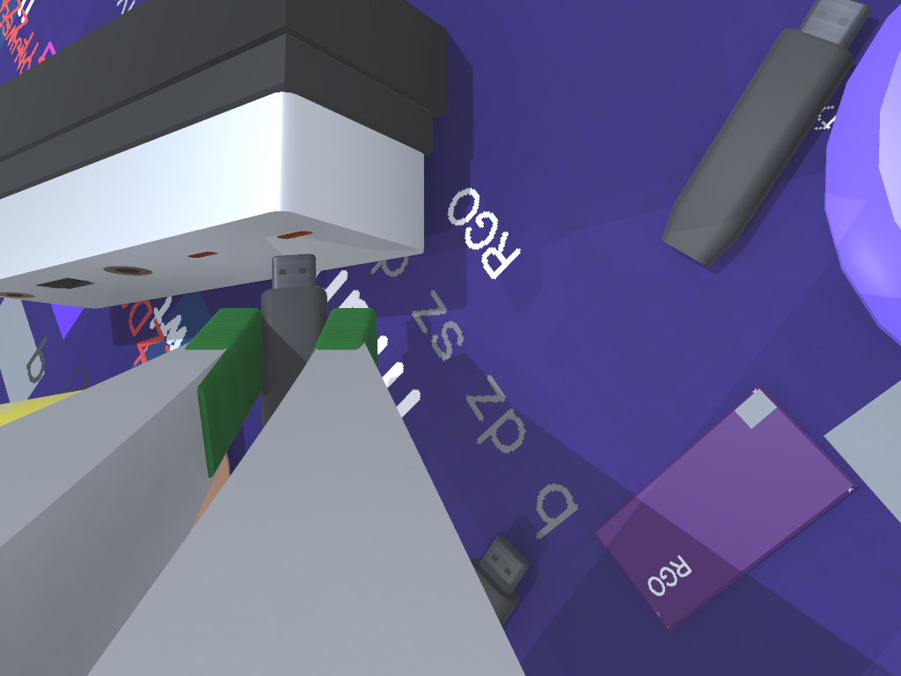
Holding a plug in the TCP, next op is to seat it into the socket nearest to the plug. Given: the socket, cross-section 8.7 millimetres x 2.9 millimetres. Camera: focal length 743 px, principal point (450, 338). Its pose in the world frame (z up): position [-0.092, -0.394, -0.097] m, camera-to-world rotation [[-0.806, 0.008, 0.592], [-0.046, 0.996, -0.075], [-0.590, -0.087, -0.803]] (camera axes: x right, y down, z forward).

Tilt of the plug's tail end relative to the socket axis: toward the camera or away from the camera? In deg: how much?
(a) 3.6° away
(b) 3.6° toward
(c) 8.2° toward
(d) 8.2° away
c

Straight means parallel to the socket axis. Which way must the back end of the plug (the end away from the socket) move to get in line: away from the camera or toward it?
Away from the camera

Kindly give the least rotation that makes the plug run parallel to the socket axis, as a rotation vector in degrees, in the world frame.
[-4, 0, -8]

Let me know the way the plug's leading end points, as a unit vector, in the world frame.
[0.19, -0.98, -0.07]

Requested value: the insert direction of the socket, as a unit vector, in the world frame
[0.06, -1.00, 0.00]

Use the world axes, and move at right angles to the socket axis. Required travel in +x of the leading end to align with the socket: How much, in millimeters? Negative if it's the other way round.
0.0

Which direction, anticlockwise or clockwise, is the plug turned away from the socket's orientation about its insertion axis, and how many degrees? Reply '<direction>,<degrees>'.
clockwise,36.2

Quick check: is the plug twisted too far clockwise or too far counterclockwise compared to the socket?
clockwise
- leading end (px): (293, 256)
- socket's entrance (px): (294, 234)
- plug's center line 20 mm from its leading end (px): (295, 359)
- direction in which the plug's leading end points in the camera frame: [-0.07, -0.97, 0.24]
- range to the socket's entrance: 14.6 cm
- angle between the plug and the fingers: 55.7°
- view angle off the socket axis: 76.1°
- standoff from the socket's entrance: 4.3 mm
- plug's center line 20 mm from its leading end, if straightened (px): (291, 362)
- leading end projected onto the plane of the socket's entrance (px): (294, 234)
